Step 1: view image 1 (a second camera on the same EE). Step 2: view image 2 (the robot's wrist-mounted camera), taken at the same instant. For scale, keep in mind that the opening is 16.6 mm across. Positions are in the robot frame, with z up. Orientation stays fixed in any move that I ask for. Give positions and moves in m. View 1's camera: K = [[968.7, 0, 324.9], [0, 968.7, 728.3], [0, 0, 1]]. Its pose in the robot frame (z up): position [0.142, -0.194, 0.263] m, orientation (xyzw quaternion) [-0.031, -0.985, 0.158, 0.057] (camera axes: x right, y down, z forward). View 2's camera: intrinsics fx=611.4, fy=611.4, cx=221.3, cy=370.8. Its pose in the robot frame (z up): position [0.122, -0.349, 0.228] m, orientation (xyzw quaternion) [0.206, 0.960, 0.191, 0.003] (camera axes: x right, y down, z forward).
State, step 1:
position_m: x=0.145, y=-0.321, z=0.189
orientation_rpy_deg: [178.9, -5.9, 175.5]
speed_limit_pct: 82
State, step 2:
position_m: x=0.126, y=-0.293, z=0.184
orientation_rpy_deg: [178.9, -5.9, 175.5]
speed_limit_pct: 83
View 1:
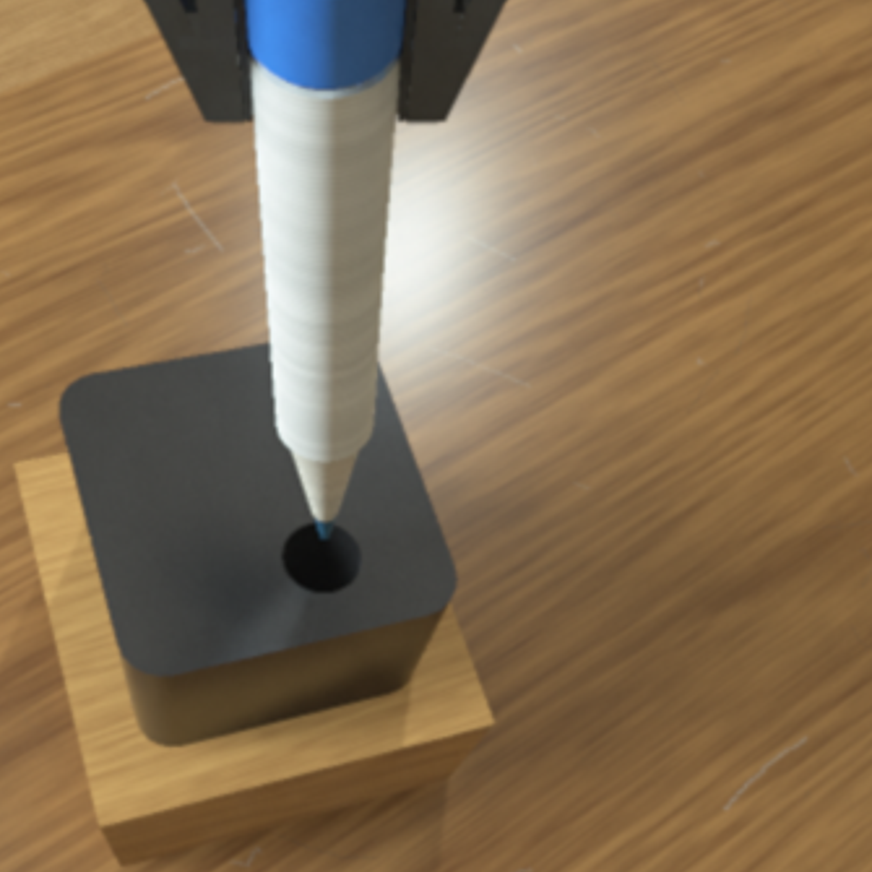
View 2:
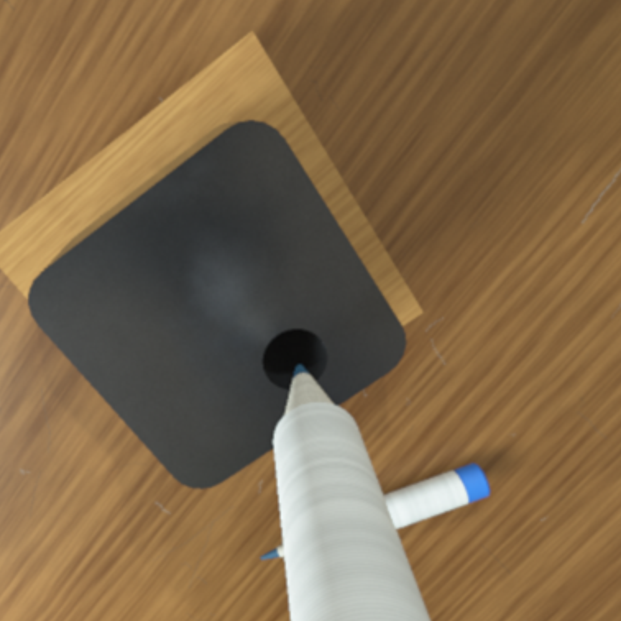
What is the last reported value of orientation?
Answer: [178.9, -5.9, 175.5]

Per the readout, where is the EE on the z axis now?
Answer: 0.184 m

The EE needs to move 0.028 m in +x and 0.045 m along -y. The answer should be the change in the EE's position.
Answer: x=0.028, y=-0.045, z=0.000

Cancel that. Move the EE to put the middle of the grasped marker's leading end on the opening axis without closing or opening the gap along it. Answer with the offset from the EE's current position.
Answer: x=0.000, y=0.001, z=0.000

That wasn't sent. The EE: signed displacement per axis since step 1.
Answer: x=-0.019, y=0.028, z=-0.005
